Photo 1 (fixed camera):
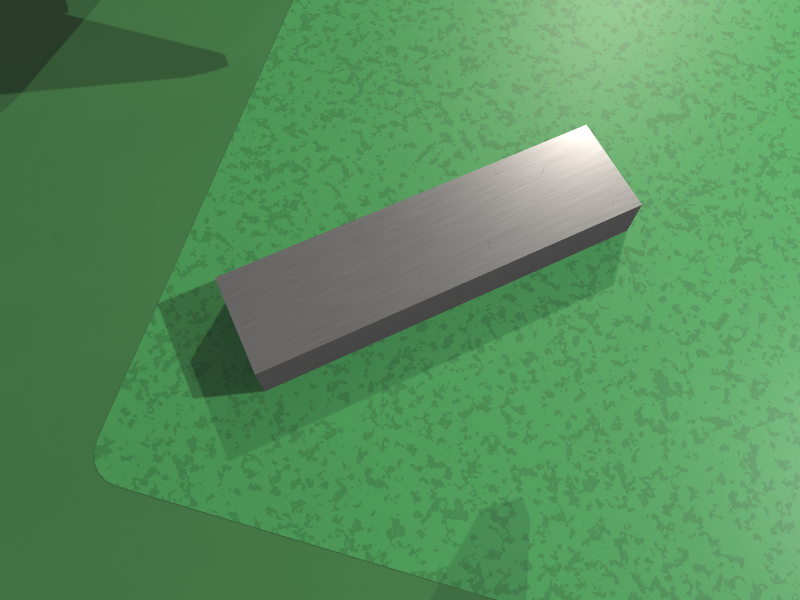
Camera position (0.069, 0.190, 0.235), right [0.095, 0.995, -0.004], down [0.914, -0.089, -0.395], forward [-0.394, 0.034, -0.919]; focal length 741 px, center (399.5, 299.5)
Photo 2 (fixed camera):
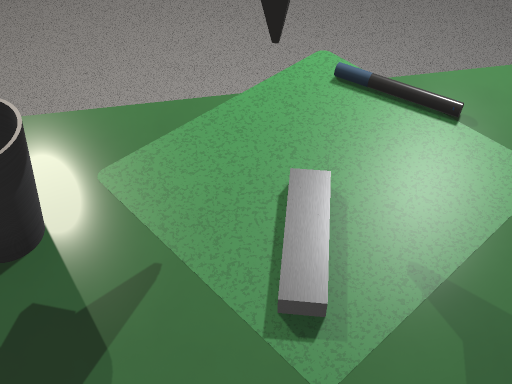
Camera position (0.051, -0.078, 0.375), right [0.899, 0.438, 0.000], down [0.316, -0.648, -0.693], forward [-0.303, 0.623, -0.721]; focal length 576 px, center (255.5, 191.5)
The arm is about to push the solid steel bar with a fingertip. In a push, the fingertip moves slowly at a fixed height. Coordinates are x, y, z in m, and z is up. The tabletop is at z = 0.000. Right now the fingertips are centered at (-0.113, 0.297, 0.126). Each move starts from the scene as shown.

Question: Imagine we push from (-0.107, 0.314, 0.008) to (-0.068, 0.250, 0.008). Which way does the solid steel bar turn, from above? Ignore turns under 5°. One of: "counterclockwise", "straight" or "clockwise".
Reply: straight

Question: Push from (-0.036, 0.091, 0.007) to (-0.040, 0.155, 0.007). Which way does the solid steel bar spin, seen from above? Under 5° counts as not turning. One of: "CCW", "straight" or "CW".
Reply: straight

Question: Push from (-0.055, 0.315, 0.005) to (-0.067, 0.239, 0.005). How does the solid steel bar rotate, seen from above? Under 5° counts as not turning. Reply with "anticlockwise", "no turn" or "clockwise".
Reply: anticlockwise

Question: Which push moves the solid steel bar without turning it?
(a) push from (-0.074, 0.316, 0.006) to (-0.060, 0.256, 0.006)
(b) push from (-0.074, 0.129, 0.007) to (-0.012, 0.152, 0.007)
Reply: (a)

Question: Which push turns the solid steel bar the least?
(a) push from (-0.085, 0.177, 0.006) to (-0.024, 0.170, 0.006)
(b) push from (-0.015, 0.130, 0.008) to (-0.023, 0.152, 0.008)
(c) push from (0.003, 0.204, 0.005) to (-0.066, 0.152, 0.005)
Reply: (b)

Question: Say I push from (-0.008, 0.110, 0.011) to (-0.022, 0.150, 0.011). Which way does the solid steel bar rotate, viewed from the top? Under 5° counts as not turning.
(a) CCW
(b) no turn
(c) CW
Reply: b

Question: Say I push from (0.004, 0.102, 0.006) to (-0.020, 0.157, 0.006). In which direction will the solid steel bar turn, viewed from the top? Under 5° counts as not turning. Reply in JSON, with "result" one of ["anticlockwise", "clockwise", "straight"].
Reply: {"result": "straight"}
